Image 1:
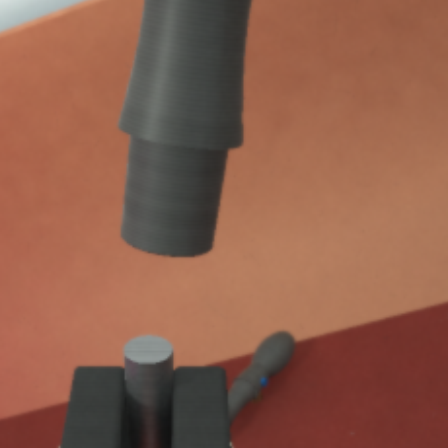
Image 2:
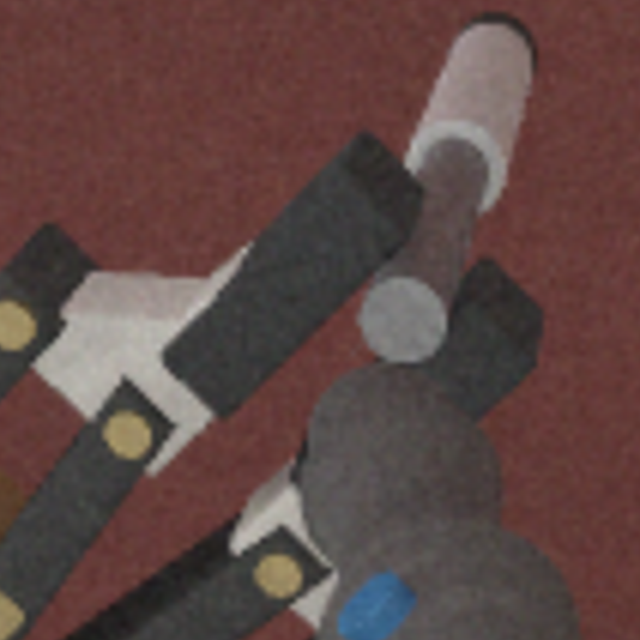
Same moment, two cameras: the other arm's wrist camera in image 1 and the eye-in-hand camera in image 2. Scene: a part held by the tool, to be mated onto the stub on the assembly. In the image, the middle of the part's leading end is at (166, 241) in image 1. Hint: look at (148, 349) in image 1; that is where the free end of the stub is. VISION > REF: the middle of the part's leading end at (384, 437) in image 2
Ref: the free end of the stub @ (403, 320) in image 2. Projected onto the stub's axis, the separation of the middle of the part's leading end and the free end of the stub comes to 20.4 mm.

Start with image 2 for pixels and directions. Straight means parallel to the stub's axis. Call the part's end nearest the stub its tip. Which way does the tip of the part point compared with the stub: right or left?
Left
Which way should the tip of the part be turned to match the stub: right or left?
Right
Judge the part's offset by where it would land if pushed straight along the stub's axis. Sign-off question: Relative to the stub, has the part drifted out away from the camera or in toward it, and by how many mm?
Out away from the camera, 3.9 mm
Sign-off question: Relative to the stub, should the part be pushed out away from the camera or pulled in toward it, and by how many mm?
In toward the camera, 3.9 mm
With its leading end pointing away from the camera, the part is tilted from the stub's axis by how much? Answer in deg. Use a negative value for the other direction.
5
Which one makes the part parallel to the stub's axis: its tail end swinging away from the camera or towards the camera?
Away
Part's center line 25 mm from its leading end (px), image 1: (191, 46)
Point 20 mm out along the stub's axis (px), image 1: (144, 235)
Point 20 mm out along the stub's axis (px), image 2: (379, 388)
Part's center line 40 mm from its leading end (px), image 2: (439, 612)
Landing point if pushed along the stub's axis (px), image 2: (407, 365)
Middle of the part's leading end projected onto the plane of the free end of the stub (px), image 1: (167, 359)
